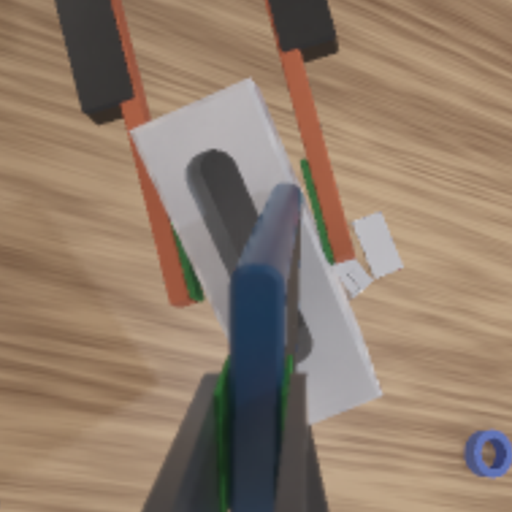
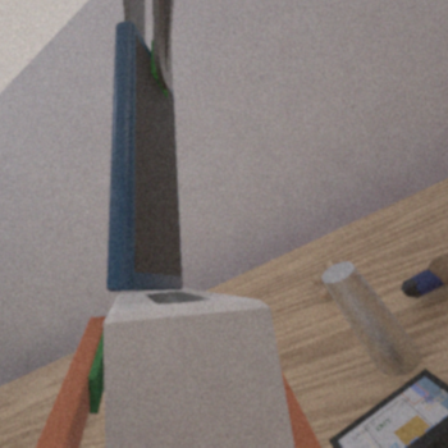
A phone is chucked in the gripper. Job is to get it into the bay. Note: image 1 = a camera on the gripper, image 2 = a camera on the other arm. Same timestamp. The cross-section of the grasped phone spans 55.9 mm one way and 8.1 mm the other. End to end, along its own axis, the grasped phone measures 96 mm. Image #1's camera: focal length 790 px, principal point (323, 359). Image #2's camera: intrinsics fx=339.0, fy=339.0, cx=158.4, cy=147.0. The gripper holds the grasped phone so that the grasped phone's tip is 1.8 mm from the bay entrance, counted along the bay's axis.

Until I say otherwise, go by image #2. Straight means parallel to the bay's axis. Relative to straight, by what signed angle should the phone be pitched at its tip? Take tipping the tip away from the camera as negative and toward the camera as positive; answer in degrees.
-2°

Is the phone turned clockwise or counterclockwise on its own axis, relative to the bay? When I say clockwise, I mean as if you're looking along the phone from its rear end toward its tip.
clockwise

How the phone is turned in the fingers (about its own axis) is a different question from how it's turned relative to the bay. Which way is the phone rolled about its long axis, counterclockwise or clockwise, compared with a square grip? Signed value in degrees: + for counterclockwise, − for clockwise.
-2

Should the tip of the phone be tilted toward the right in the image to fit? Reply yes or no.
yes

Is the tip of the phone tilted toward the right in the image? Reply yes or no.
no

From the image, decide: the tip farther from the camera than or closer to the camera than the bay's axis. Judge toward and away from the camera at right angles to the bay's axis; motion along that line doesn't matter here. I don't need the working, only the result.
farther

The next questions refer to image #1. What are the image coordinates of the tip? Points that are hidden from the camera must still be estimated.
(284, 288)

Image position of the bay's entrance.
(251, 262)

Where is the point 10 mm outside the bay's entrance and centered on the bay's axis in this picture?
(249, 269)

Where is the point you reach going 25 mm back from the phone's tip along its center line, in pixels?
(279, 314)

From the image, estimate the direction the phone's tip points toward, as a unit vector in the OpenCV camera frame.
[0.00, -0.33, 0.94]

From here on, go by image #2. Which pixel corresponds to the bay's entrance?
(171, 296)

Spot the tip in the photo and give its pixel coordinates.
(151, 290)

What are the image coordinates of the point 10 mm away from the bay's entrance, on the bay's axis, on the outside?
(168, 263)

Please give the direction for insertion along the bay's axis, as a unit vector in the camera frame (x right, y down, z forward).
[0.08, 0.93, -0.35]

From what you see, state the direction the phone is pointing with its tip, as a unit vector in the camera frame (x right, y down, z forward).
[0.02, 0.92, -0.39]

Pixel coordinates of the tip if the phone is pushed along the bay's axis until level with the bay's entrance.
(152, 296)

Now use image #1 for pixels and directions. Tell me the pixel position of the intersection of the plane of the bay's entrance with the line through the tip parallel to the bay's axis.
(284, 287)
